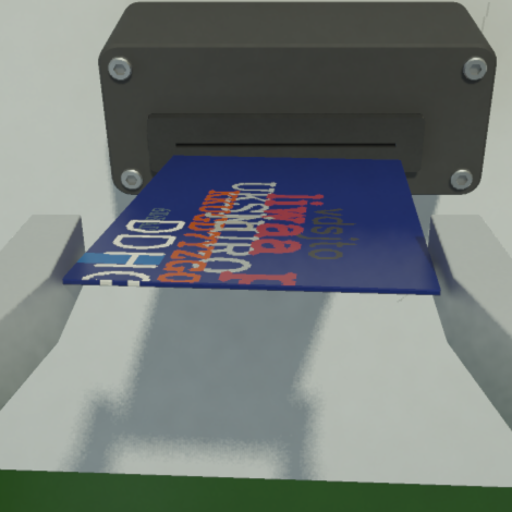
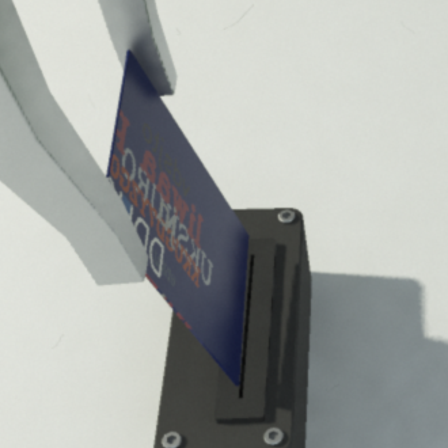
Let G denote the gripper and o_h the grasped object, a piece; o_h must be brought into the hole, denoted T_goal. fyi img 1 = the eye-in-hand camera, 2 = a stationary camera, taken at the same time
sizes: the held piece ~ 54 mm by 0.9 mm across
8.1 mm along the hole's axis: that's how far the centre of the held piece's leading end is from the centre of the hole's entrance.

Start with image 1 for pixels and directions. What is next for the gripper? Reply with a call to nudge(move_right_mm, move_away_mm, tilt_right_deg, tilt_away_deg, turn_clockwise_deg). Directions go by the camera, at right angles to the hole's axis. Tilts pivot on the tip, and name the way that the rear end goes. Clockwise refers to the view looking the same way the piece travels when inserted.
nudge(0.0, 0.1, 4, 13, 0)
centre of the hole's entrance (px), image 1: (286, 145)
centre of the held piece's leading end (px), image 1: (286, 159)
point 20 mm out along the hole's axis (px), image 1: (286, 182)
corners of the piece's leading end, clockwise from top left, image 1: (179, 155), (394, 159), (394, 163), (179, 158)
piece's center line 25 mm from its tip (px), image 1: (278, 184)
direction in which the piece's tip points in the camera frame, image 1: [0.06, -0.32, 0.95]
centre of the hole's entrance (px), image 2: (246, 322)
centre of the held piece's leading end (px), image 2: (243, 307)
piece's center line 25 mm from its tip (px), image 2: (211, 264)
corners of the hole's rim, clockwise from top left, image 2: (250, 256), (254, 256), (242, 395), (238, 395)
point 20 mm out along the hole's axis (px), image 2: (238, 284)
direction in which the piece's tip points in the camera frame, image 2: [0.17, 0.56, 0.81]
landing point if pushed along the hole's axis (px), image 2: (246, 322)
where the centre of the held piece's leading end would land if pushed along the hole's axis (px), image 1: (286, 145)

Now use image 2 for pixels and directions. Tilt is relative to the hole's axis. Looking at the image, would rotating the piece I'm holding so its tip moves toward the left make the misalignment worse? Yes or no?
No

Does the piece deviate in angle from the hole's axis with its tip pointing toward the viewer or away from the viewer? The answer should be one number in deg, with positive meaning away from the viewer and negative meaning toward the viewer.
0

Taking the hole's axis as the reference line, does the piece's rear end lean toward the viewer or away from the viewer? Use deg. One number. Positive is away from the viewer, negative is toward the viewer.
0
